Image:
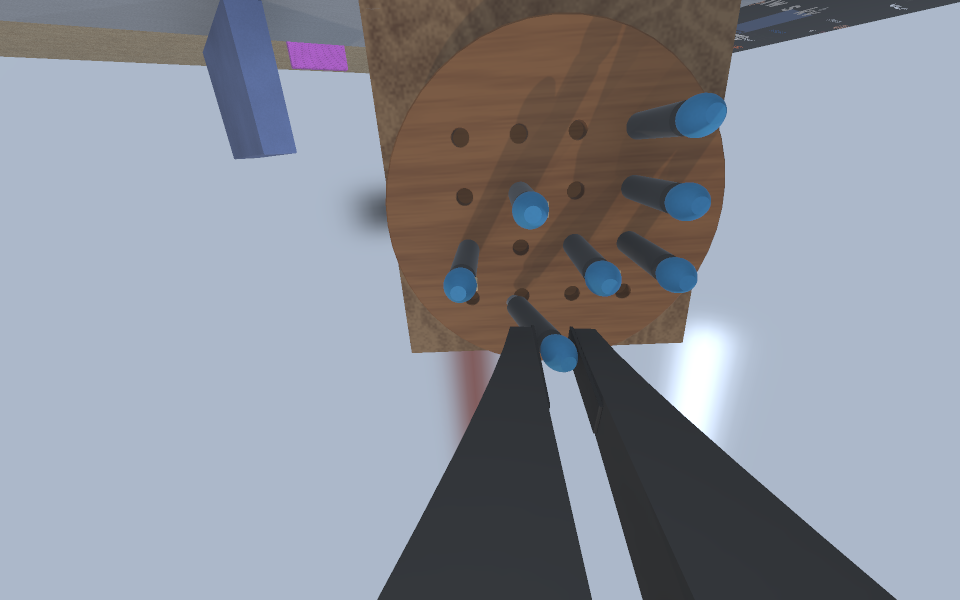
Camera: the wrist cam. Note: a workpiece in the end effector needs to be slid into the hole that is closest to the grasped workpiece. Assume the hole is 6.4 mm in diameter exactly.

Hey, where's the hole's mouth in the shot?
x=521, y=295
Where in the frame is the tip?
x=513, y=301
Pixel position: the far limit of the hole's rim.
x=522, y=302
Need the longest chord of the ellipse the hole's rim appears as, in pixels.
15 px
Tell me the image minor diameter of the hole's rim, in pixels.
14 px
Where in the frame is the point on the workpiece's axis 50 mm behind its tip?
x=561, y=355
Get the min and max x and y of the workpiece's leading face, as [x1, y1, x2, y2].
[506, 294, 520, 308]
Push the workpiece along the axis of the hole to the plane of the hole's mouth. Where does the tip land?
x=512, y=297
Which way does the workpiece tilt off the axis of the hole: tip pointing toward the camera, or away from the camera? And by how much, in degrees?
away, 1.2 degrees
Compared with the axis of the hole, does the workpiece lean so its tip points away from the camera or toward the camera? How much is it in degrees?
away, 1.2 degrees
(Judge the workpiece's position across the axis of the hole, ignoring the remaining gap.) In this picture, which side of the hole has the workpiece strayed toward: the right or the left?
It has strayed toward the left.
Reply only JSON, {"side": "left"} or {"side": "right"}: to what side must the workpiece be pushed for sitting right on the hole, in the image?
{"side": "right"}
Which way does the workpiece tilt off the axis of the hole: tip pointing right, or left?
left
